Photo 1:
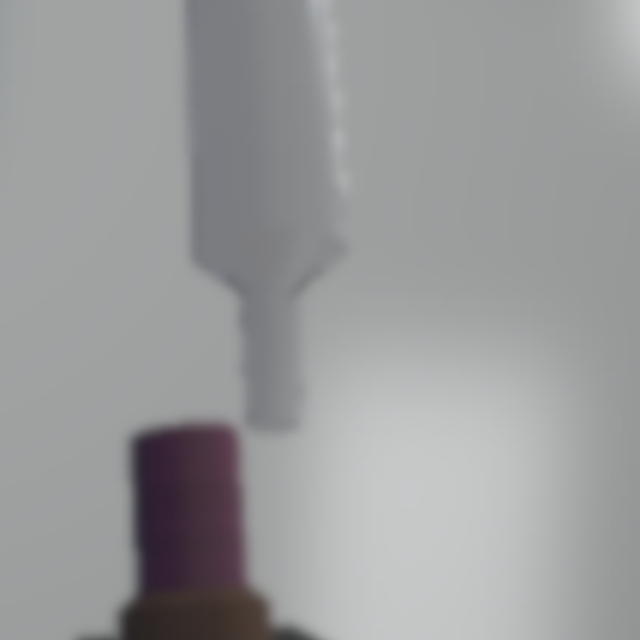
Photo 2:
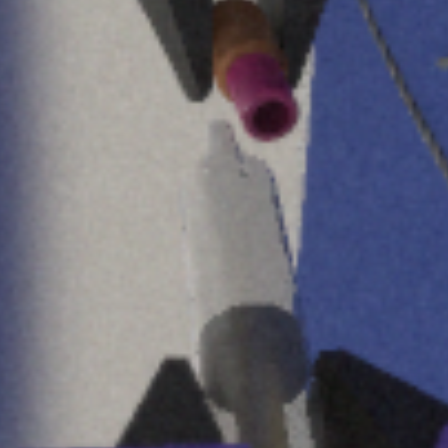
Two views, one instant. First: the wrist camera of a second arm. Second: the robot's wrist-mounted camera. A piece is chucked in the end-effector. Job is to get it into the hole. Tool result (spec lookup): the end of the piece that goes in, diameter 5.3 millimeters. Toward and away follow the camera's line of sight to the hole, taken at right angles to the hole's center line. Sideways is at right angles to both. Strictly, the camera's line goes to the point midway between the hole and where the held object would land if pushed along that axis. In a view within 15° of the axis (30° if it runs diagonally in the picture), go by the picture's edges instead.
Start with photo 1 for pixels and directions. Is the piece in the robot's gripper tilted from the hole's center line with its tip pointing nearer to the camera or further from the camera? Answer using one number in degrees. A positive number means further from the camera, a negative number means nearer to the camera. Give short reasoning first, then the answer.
Tip at (273, 427)
30 mm back along its center line: (261, 83)
If it were straight, that would be at (238, 76)
The difference has a component of 7.9 px further from the camera
At about 4.58 px/mm, that's 7.9 / 4.58 = 1.7 mm
Its tail end leans asin(1.7 / 30) = 3° that way, so its tip points nearer to the camera
Answer: -3
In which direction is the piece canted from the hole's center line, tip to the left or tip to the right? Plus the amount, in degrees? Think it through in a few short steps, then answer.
Tip at (273, 427)
30 mm back along its center line: (261, 83)
If it were straight, that would be at (238, 76)
The difference has a component of 23.0 px to the right
At about 11.59 px/mm, that's 23.0 / 11.59 = 2.0 mm
Its tail end leans asin(2.0 / 30) = 4° that way, so its tip points to the left
Answer: Left, 4°
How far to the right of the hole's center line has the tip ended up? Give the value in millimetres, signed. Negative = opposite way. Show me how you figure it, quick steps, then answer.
Tip at (273, 427), hole at (183, 431)
Gap along the axis ≈ 0.3 mm
Pushed straight in, it lands at (273, 431)
Its miss has a component of 90.0 px to the right
Scale that way ≈ 12.91 px/mm
Offset = 90.0 / 12.91 = 7.0 mm
Answer: 7.0
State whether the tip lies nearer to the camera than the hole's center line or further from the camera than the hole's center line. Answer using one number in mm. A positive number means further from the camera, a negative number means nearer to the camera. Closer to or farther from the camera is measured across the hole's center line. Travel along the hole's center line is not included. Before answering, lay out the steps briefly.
Photo 1: tip at (273, 427), hole at (183, 431)
Photo 2: tip at (217, 131), hole at (271, 117)
Let g be the gap along the axis, d the offset away from photo 1's camera, and s the offset to the right in photo 1
s ≈ 7.0 mm
In photo 1 it looks -0.3 mm out along the axis: 0.99 g - 0.17 d + 0.01 s = -0.3
In photo 2 it looks -1.3 mm out along the axis: 0.55 g + 0.62 d - 0.56 s = -1.3
Solving: g = 0.3 mm, d = 4.0 mm
Answer: 4.0
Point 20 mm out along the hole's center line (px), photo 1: (165, 185)
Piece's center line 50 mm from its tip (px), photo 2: (255, 384)
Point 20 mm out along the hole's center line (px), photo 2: (304, 194)
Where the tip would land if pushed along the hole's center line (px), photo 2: (217, 130)
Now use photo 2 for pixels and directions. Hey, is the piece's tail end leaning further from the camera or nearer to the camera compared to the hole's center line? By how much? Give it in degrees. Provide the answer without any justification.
0°
